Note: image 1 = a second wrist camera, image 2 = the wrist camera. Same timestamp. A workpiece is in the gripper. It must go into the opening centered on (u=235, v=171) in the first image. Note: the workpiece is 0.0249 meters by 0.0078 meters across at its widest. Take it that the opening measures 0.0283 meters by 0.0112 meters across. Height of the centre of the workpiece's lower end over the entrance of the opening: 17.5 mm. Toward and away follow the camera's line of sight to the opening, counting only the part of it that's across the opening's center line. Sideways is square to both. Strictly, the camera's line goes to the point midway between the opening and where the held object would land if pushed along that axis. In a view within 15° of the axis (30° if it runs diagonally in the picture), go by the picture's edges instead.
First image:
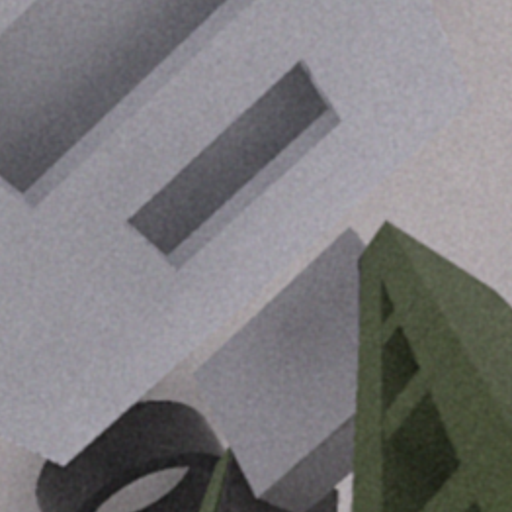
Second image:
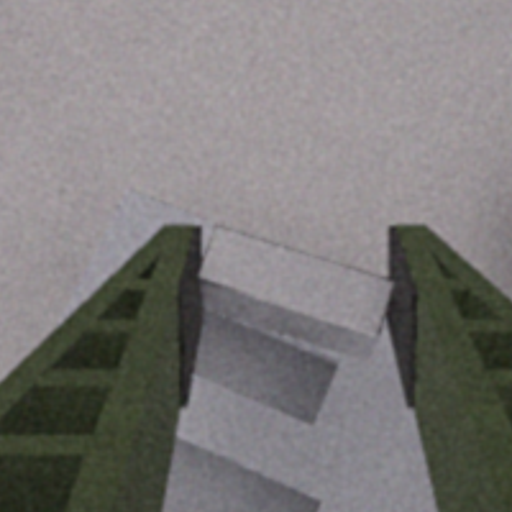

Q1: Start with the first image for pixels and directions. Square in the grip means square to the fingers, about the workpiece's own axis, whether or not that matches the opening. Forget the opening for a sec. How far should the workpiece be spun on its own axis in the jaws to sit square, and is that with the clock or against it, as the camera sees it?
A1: 18 degrees against the clock

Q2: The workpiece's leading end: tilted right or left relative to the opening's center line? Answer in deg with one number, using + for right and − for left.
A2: +3

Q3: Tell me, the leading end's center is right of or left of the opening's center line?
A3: left

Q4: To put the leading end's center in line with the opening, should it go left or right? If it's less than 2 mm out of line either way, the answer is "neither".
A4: right

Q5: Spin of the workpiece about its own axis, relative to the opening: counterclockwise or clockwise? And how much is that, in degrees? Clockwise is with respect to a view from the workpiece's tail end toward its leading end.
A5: counterclockwise, 6 deg

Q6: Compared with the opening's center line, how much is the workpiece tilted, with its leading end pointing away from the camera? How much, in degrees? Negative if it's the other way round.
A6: +3

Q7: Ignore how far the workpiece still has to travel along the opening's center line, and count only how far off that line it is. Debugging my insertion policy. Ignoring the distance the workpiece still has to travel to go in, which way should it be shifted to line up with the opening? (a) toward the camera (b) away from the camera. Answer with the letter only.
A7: a

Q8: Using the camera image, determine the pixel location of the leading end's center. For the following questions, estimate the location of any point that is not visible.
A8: (287, 314)

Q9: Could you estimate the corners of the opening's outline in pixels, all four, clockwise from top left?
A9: (123, 224), (302, 57), (342, 121), (176, 271)

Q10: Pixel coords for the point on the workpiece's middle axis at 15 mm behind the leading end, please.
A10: (343, 400)

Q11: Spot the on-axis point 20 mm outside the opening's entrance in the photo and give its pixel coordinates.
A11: (316, 265)

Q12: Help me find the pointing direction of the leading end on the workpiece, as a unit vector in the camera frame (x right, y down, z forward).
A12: [-0.42, -0.69, 0.58]

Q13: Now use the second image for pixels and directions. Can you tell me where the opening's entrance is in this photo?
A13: (245, 358)

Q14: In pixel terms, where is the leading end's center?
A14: (294, 310)

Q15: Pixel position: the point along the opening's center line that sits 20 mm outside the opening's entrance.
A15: (237, 325)

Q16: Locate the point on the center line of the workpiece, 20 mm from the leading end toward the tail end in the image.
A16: (295, 280)

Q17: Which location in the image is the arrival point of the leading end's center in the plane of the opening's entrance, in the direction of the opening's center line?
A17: (296, 340)

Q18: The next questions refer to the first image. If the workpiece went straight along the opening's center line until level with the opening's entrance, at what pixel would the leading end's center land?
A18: (222, 231)

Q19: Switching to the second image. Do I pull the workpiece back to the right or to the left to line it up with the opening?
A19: left

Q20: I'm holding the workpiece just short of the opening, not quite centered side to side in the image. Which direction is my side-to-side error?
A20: Rightward.
